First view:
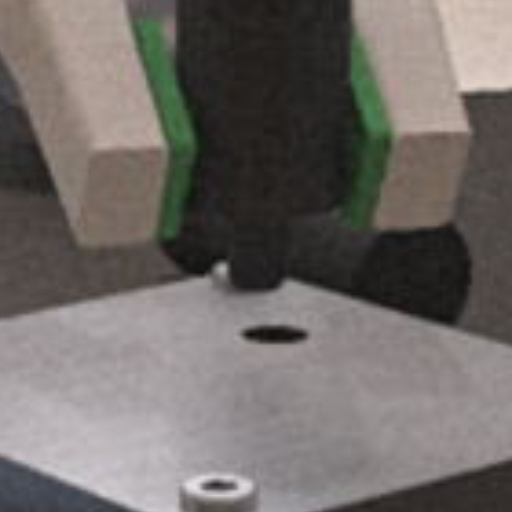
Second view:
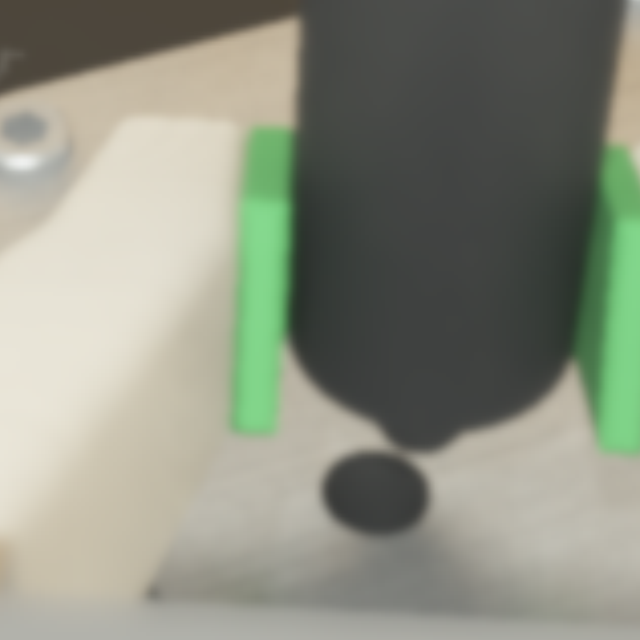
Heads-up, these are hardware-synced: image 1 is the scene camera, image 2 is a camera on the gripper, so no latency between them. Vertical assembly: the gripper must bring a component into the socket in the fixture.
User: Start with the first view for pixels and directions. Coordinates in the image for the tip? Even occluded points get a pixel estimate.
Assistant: x=256, y=286
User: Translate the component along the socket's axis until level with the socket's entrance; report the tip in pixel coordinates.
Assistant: x=255, y=338
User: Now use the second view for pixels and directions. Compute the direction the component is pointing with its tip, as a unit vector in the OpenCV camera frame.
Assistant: [-0.03, 0.72, 0.69]
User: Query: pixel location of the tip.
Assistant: x=419, y=425
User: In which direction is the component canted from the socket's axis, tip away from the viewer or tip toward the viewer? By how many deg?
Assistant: 0.0°
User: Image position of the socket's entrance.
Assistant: x=375, y=492
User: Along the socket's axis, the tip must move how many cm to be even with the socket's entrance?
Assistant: 0.52 cm
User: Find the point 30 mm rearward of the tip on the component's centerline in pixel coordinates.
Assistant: x=459, y=31
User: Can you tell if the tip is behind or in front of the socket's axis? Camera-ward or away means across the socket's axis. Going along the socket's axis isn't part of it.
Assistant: Behind
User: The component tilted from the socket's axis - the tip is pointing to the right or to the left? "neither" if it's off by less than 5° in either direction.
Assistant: neither
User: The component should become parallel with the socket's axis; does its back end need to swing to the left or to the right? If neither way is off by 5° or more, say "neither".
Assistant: neither
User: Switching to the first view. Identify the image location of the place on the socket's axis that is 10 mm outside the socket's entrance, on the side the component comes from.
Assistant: x=278, y=233
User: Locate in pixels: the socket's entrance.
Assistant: x=275, y=334
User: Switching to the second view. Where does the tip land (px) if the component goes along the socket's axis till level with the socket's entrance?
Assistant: x=413, y=482
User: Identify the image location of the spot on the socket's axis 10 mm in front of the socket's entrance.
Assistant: x=386, y=378
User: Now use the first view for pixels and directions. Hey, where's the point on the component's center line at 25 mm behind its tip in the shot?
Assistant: x=263, y=24
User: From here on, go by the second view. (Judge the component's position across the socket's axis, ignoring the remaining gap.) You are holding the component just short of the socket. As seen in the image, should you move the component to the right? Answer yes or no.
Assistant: No
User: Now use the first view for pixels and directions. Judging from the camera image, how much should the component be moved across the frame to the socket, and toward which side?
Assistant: 1.9 mm toward the right
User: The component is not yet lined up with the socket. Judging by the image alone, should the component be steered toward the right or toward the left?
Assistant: Toward the right
